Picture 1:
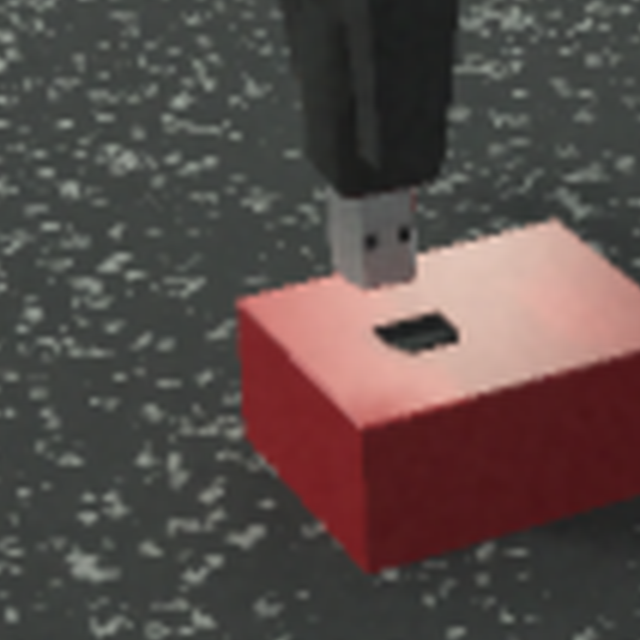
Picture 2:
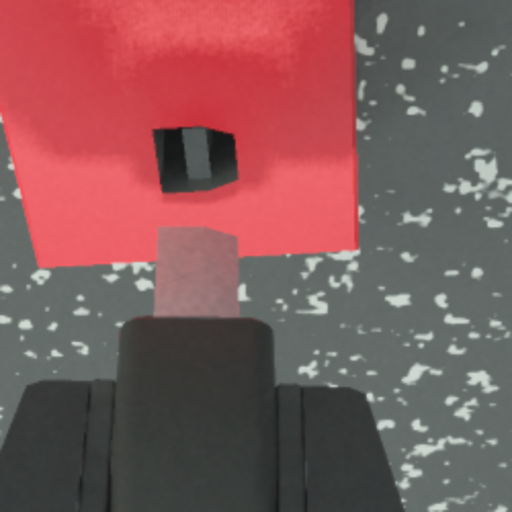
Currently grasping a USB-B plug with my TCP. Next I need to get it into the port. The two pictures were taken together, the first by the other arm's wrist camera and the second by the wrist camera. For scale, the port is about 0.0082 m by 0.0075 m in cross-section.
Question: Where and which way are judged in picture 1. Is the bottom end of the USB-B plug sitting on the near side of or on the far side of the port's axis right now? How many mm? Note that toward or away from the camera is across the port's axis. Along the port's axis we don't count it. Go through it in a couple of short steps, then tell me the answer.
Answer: Picture 1: tip at (379, 272), port at (419, 333)
Picture 2: tip at (197, 254), port at (196, 159)
Let g be the gap along the axis, d the offset away from picture 1's camera, and s the offset to the right in picture 1
s ≈ -4.1 mm
In picture 1 it looks 6.5 mm out along the axis: 0.88 g + 0.47 d = 6.5
In picture 2 it looks 0.3 mm across the axis (right is positive): -0.95 d + 0.31 s = 0.3
Solving: g = 8.3 mm, d = -1.7 mm
Final answer: 1.7 mm to the near side

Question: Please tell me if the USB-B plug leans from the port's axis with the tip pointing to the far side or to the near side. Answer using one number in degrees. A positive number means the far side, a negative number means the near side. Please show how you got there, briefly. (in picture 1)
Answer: If it were straight, the USB-B plug would be seen about 63° from end-on
It's seen about 63° from end-on
Its tail end leans 63 - 63 = 0°
Final answer: 0

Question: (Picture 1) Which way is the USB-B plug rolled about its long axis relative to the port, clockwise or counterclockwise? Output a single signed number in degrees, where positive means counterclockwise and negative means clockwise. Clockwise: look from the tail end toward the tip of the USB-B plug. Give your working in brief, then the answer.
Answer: Across its tip, its midline runs from (343, 280) to (414, 265)
Matched to the port, that would run from (344, 282) to (413, 263)
So it's rolled about 6° clockwise
Final answer: -6
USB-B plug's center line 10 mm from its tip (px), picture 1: (374, 186)
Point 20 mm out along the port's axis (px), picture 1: (413, 162)
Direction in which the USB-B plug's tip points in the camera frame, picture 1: [0.04, 0.94, 0.33]
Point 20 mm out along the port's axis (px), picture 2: (193, 318)
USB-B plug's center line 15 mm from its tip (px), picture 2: (195, 383)
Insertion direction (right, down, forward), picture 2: [0.01, -0.72, 0.70]
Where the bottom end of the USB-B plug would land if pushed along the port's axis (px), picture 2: (199, 193)
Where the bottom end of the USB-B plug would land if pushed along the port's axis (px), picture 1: (381, 342)

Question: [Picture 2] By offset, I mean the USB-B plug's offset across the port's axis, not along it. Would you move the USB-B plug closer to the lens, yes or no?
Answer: Yes

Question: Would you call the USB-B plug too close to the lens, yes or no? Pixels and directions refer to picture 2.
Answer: No

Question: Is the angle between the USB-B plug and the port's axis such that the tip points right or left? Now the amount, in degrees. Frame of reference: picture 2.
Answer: 0°

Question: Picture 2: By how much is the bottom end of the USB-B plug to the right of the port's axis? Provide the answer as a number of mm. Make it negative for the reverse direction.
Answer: 0.3
